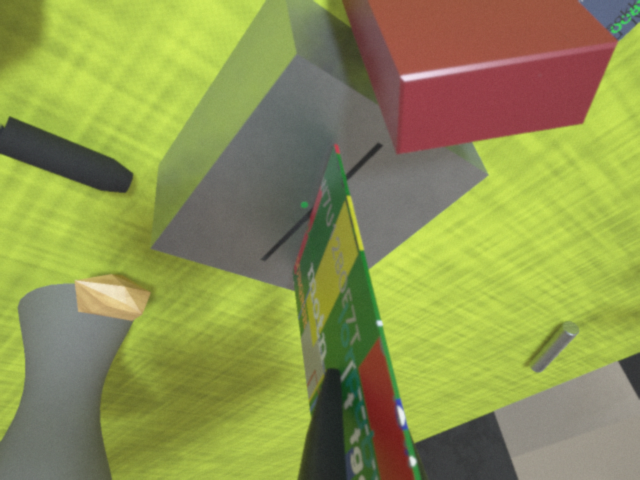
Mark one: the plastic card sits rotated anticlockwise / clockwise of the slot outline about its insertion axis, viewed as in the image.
anticlockwise
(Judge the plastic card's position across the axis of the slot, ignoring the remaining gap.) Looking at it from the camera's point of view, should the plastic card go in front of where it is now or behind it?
front
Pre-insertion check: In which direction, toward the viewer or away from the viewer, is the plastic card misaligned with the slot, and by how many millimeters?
Away from the viewer, 2 mm
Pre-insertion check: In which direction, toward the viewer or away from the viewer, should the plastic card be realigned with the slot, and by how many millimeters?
Toward the viewer, 2 mm
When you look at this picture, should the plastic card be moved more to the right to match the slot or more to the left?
right
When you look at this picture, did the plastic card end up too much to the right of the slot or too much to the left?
left
